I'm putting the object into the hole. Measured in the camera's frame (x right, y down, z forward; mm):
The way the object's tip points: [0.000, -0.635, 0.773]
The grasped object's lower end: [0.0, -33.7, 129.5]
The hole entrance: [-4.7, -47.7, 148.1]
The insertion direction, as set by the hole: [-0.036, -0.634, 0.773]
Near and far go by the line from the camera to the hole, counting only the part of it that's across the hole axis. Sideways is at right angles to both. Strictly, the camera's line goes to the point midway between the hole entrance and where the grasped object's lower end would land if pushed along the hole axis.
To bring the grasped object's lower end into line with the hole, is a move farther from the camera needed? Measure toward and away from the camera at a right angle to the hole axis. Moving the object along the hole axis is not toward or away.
Yes

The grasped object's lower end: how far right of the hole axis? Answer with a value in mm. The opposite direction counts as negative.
3.9

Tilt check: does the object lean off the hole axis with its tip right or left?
Right
